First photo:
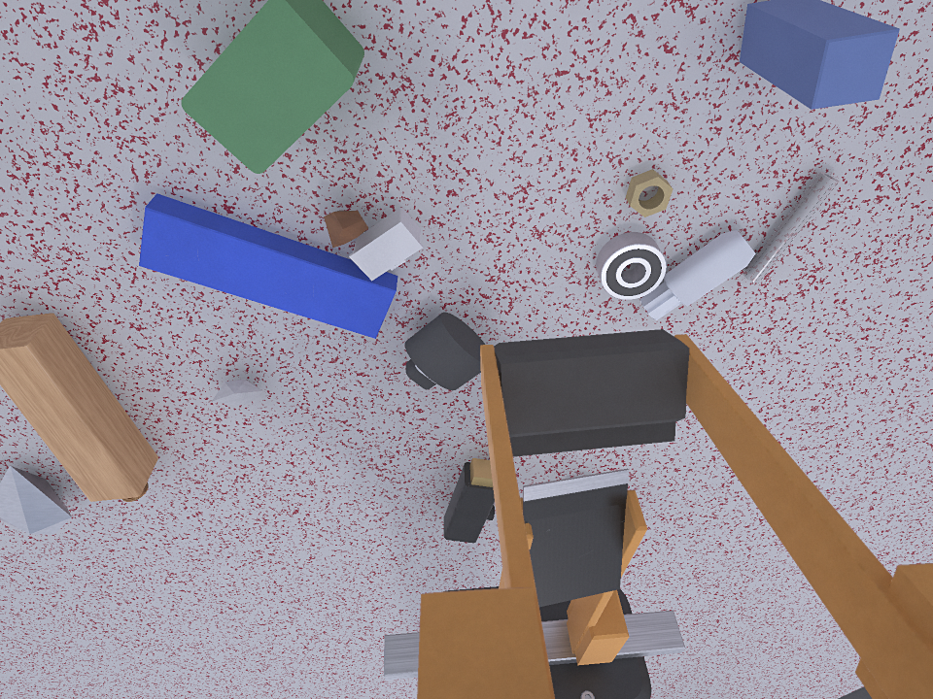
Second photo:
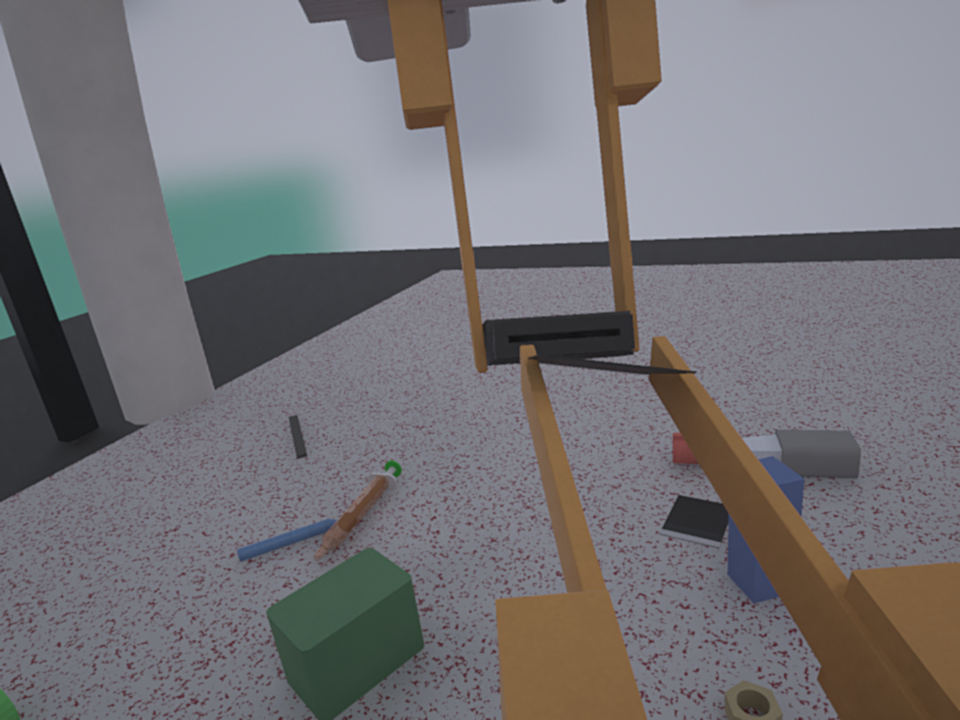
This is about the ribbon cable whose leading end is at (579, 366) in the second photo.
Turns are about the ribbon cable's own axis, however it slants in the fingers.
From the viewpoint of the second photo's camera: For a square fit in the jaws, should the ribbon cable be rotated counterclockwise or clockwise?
counterclockwise

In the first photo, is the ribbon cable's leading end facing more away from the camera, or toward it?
toward
